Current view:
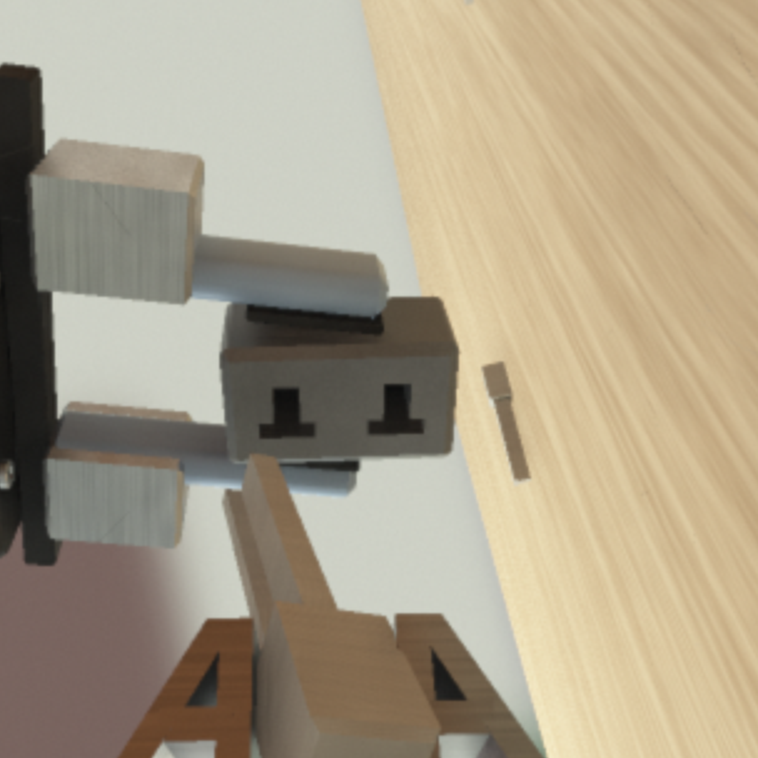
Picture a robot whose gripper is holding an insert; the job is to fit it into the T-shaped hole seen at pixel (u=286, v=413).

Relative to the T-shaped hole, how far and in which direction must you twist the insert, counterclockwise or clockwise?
Twist it 17.7° counterclockwise.
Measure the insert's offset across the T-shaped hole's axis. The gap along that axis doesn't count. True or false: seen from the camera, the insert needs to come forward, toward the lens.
True
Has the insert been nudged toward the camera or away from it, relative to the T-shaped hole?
Away from it
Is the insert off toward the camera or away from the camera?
away from the camera
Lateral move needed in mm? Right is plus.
5 mm
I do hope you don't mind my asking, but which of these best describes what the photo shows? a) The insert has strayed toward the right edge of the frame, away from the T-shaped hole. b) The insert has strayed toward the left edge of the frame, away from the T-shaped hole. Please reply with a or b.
b
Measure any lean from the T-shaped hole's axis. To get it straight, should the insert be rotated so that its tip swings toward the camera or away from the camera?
Toward the camera
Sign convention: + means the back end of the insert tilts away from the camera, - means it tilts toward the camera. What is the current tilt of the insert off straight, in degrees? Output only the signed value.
-10.2
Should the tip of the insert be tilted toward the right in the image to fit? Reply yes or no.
yes
